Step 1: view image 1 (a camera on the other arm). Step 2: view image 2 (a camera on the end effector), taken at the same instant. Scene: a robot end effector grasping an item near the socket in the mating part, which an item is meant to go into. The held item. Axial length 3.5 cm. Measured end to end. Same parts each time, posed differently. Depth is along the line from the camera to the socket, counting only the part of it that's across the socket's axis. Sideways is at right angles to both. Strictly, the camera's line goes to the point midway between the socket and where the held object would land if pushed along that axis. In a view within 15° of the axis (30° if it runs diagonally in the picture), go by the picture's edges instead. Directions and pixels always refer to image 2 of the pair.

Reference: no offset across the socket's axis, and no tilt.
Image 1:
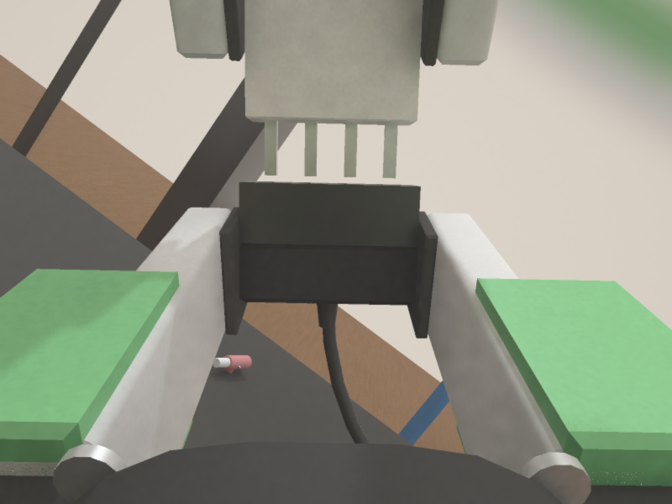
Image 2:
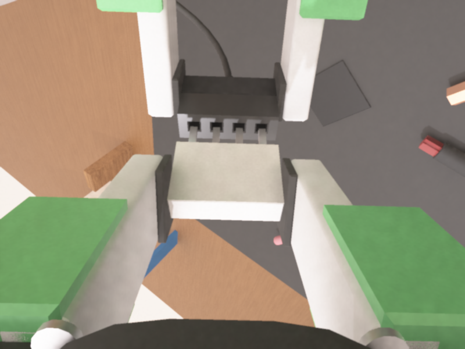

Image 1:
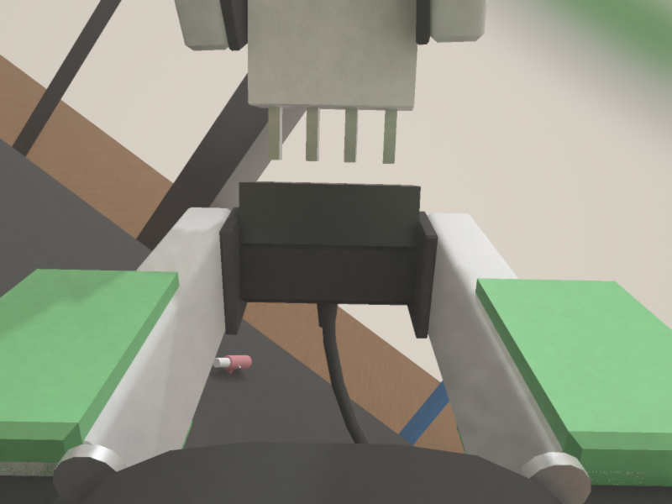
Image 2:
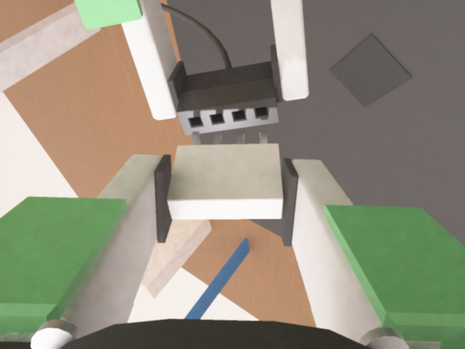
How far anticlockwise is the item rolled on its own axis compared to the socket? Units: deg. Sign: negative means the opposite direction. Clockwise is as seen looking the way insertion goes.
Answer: -8
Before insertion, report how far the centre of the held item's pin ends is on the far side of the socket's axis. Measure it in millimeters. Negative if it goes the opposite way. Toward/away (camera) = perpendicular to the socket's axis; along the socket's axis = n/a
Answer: 3.5
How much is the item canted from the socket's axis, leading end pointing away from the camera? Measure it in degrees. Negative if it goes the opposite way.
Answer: 3
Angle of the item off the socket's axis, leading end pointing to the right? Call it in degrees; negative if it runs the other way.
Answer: 1
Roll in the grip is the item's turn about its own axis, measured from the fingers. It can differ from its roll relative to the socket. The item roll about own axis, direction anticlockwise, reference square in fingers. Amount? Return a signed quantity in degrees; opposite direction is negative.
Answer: 5
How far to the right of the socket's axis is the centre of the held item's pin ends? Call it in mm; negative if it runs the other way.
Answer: 0.7
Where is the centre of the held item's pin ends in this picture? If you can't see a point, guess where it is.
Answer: (229, 133)
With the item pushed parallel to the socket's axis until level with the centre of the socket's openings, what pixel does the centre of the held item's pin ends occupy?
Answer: (229, 125)
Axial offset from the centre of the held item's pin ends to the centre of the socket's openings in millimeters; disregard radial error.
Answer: 4.5 mm

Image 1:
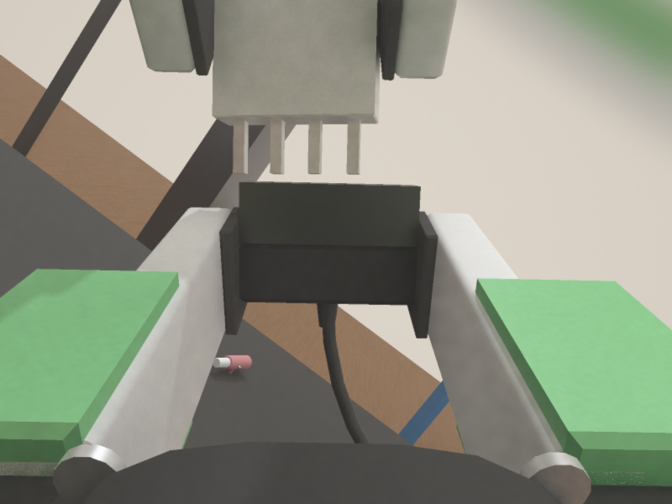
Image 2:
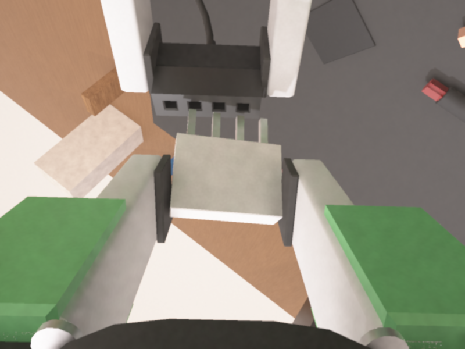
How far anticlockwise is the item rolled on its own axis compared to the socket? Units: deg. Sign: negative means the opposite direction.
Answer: -10
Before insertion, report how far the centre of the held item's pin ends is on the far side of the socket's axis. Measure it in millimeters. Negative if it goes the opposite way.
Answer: 1.9
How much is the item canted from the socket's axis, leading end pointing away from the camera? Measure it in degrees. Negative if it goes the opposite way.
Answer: -6
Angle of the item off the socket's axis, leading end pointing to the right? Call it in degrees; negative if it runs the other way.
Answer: 0
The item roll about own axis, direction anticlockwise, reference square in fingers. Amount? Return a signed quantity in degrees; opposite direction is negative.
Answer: -10
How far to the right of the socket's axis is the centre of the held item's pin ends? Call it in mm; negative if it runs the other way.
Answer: 7.2
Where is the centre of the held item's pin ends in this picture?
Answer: (228, 115)
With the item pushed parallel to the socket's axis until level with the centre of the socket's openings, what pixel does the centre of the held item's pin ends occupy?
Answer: (228, 111)
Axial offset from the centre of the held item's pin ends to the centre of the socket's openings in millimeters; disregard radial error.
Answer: 1.8 mm

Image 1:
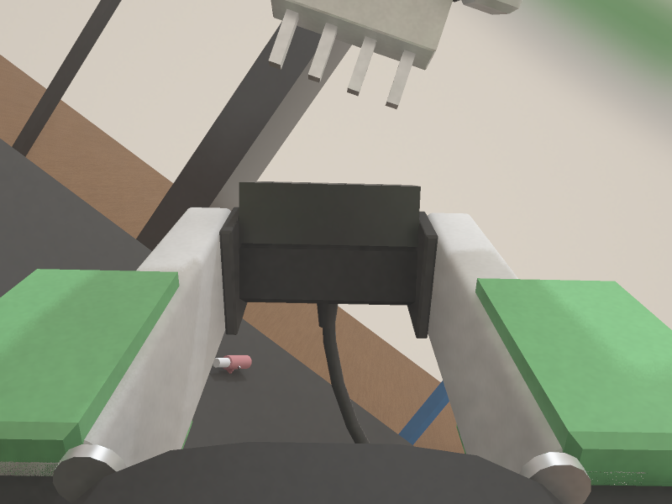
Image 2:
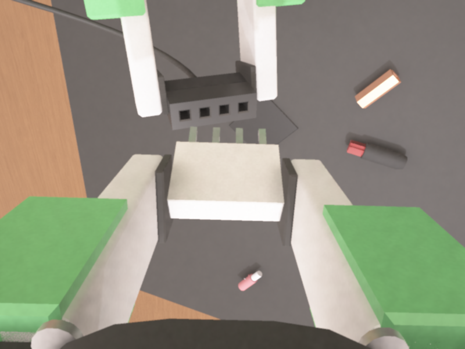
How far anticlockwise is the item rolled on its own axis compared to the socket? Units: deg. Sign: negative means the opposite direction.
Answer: 0
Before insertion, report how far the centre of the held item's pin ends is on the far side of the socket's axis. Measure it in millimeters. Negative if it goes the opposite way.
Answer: -1.9
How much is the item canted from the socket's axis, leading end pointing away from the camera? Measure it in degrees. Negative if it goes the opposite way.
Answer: -4
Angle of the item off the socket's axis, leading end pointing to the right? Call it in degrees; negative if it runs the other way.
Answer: 21
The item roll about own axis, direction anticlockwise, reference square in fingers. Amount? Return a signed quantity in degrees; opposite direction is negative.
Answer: 0
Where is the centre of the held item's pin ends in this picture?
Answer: (227, 130)
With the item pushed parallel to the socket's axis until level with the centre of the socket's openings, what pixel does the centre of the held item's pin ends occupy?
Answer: (214, 107)
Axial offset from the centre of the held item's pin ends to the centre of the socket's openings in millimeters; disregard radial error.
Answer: 19.0 mm

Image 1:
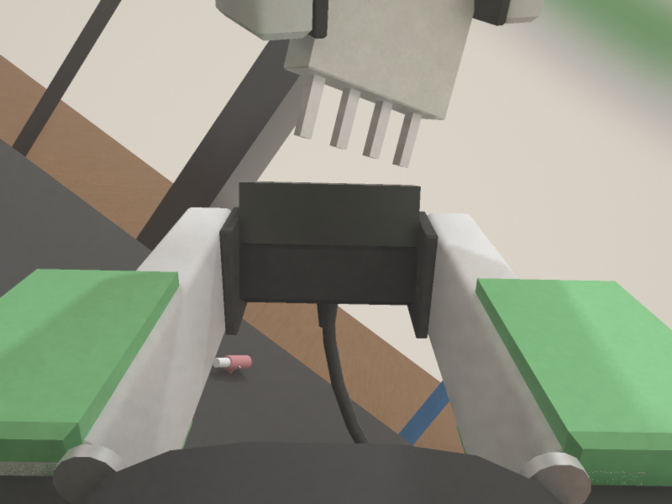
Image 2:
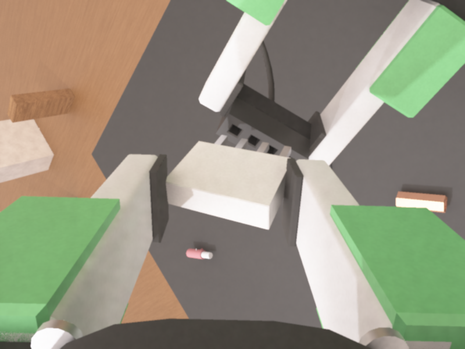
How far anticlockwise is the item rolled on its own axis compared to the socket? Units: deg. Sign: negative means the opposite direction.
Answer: 33
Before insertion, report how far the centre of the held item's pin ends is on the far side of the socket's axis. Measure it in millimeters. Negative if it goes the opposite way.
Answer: -5.8
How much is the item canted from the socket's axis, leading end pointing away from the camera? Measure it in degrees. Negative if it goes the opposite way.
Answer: 4
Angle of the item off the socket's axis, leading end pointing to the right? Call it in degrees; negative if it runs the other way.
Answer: 12
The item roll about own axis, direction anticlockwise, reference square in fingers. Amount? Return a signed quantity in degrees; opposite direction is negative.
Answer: 5
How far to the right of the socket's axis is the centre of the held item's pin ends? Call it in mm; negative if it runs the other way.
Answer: -2.7
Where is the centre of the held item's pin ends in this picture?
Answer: (255, 143)
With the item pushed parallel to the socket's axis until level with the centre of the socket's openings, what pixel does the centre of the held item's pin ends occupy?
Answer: (257, 133)
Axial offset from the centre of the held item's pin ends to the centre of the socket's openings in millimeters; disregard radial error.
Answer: 6.2 mm
